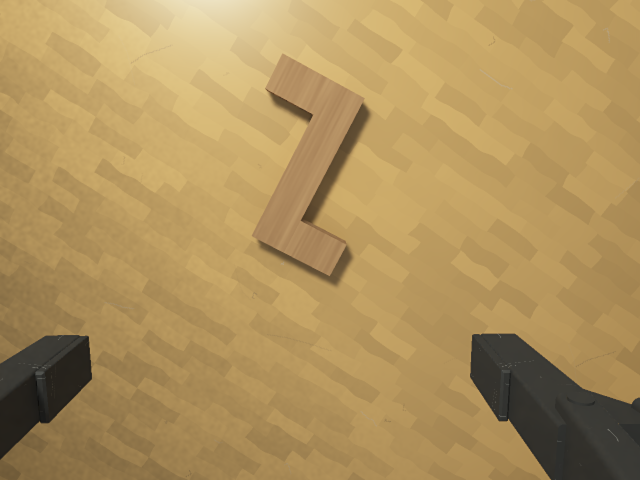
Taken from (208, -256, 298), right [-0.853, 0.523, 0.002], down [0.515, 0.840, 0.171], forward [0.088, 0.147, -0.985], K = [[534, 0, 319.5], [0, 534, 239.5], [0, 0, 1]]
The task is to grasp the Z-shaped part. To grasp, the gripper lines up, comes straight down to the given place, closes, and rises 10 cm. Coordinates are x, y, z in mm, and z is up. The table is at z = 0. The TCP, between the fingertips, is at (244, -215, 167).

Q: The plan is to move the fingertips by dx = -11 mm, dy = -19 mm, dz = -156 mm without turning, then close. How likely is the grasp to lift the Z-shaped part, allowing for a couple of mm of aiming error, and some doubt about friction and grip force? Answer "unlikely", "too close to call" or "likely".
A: too close to call
